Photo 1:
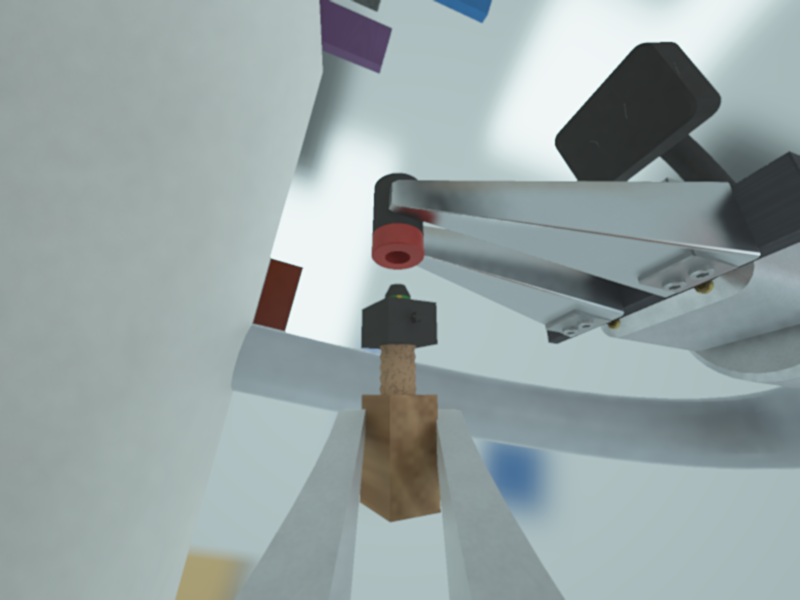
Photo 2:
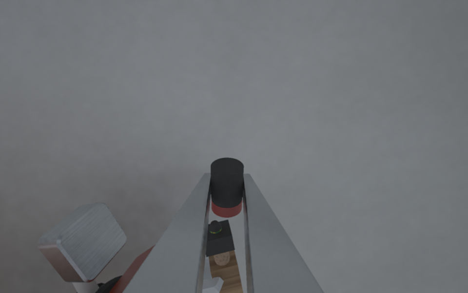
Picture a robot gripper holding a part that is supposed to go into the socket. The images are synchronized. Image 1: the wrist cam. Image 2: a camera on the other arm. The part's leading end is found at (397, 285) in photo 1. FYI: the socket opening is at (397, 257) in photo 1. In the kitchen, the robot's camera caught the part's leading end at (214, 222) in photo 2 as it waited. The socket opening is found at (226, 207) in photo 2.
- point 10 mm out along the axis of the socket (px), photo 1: (397, 290)
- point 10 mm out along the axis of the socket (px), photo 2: (226, 222)
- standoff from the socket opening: 11.9 mm
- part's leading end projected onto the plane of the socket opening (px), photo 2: (214, 204)
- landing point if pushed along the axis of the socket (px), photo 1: (397, 244)
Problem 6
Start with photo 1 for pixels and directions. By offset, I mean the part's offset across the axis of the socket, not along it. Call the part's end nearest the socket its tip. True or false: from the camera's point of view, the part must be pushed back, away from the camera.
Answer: True
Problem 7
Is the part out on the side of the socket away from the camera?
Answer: No
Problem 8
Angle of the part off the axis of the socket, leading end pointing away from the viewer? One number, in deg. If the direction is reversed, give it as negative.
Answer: -10
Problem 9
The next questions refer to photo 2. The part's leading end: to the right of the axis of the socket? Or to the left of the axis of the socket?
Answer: left
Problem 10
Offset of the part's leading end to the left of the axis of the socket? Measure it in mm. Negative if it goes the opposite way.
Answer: 6.2
